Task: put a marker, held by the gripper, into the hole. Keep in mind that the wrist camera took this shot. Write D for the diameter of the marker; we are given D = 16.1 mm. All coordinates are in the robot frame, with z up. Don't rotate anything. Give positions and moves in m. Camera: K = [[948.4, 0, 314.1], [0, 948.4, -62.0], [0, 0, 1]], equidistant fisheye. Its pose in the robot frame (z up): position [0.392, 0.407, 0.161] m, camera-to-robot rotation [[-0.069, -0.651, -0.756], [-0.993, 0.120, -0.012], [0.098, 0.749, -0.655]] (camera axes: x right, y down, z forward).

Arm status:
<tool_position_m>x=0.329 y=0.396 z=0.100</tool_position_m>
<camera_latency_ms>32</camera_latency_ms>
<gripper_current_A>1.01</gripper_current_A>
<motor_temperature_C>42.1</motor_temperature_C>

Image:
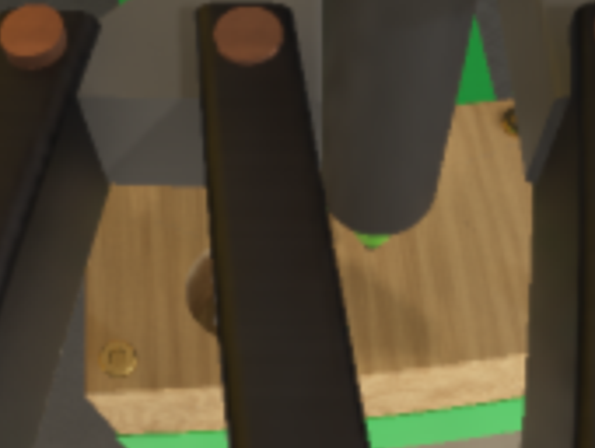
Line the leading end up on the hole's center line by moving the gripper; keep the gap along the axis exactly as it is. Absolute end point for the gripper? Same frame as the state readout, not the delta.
x=0.331 y=0.416 z=0.103

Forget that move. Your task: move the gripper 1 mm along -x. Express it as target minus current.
x=-0.001 y=0.000 z=0.000
